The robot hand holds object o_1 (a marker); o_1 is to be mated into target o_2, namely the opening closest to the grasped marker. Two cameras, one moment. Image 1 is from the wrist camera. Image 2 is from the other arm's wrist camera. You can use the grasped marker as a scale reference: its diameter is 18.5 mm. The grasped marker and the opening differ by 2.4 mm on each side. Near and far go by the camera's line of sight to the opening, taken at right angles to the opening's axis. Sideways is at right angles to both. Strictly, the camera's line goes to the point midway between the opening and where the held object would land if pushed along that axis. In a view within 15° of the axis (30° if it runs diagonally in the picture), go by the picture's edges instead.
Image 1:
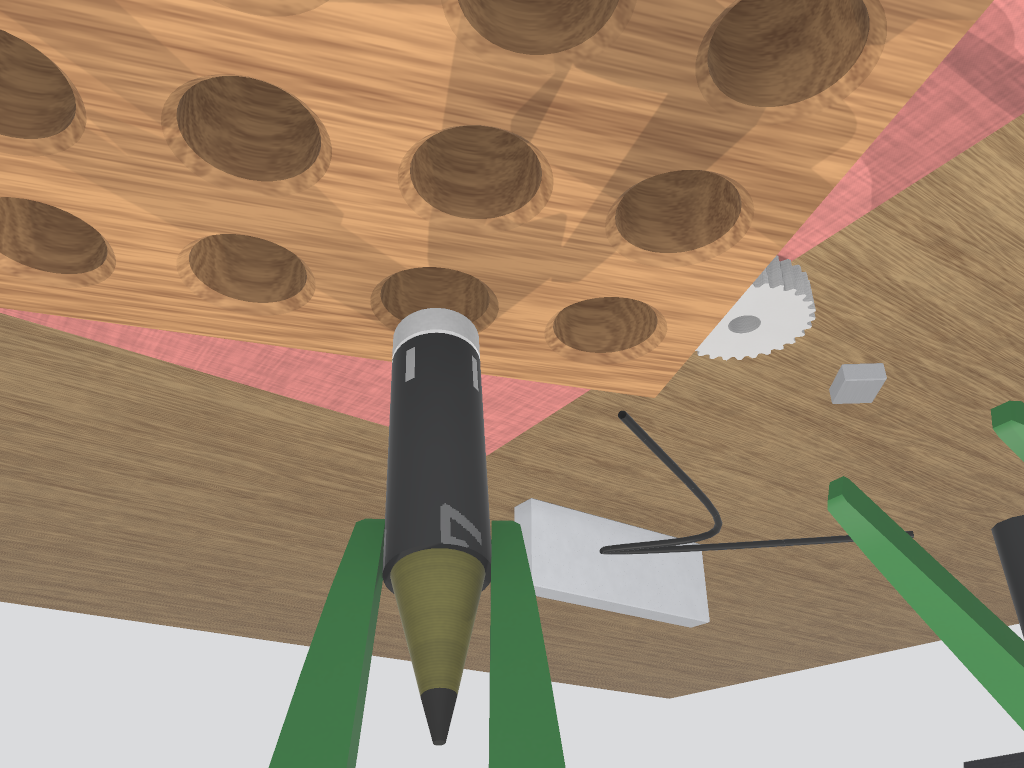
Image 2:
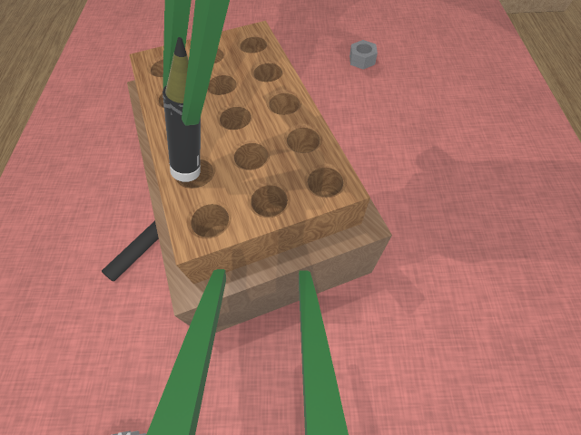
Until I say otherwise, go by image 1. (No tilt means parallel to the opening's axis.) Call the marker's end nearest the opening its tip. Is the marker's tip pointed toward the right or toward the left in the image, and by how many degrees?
Toward the left, 2°
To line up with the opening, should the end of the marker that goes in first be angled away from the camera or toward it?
toward
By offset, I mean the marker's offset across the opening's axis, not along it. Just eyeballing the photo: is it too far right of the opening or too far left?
It's too far right.
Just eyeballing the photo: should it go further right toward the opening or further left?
It should go further left.
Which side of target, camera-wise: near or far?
Far.
